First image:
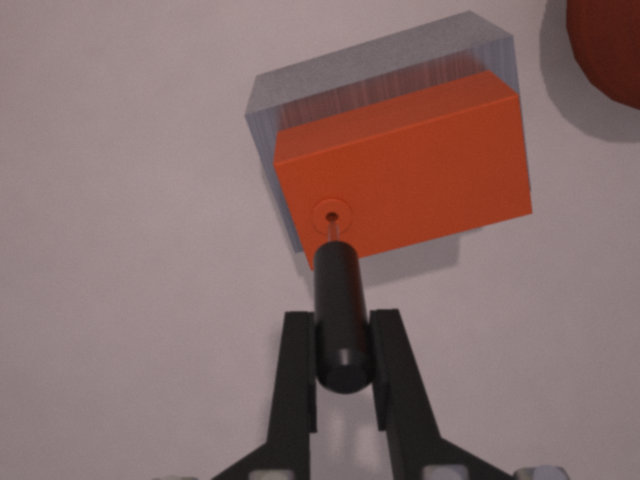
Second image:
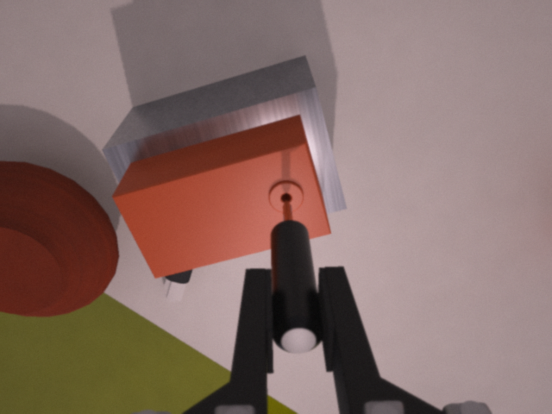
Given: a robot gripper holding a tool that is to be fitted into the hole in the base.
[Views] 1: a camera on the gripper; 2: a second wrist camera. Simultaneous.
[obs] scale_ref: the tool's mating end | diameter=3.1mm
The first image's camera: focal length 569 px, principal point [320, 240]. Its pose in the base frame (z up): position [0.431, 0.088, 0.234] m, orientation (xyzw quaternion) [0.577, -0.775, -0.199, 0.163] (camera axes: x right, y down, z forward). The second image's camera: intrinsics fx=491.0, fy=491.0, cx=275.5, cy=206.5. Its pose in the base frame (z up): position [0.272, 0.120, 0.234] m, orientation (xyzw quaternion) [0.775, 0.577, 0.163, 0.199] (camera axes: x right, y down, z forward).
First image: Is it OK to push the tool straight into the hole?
Yes. It's lined up and straight, so push it straight in.
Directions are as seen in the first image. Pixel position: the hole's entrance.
[332, 218]
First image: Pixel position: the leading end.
[332, 219]
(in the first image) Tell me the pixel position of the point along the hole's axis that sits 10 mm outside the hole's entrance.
[333, 234]
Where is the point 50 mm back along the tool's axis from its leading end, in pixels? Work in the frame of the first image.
[341, 324]
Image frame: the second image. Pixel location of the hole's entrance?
[286, 198]
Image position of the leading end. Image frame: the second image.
[286, 200]
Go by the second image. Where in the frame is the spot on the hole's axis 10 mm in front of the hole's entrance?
[287, 212]
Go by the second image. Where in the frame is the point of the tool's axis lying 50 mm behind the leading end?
[294, 293]
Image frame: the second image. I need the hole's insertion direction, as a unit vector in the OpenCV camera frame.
[-0.02, -0.50, 0.87]
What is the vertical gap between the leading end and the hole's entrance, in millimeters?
1.1 mm
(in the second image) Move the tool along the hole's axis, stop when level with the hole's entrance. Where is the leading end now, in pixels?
[286, 198]
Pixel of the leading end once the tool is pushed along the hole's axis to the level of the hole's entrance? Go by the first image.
[331, 217]
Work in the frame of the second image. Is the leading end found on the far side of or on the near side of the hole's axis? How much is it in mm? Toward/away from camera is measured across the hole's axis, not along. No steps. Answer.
Far side, 0.2 mm
